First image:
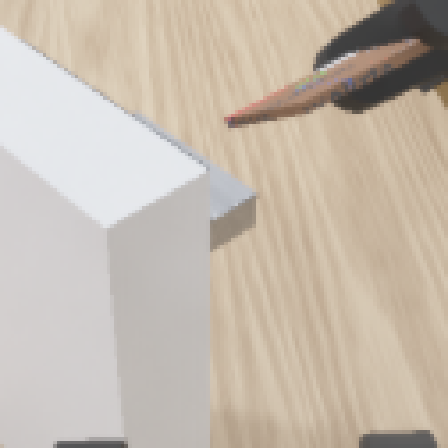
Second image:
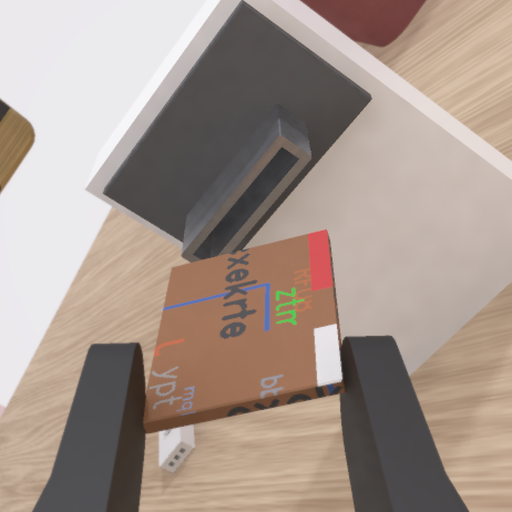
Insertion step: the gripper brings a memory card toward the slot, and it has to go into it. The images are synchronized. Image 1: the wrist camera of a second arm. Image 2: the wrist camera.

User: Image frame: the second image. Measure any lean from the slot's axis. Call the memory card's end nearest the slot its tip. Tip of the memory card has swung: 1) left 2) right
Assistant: 2
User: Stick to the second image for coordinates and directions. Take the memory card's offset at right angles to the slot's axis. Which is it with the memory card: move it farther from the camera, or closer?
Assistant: Move it farther from the camera, 1.8 mm.
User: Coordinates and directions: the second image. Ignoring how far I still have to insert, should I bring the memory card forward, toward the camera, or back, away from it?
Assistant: I should bring it back.
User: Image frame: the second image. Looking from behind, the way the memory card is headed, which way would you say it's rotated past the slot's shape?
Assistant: Clockwise.
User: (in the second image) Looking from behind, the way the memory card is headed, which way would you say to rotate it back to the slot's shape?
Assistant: Counterclockwise.
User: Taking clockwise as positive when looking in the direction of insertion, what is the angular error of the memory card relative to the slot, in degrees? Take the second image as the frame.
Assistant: 36°
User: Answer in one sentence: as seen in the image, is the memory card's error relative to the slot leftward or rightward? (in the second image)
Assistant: Its error is rightward.
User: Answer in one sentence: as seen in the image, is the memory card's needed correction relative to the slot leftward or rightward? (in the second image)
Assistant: Its needed correction is leftward.
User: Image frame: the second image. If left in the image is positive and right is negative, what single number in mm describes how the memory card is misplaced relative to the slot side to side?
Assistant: -0.9 mm
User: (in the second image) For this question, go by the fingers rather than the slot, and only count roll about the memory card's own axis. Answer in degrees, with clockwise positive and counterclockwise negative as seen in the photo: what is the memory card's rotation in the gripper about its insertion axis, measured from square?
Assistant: -17°
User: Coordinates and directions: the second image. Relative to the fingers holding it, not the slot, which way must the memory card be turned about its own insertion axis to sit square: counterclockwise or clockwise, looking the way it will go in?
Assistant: Clockwise
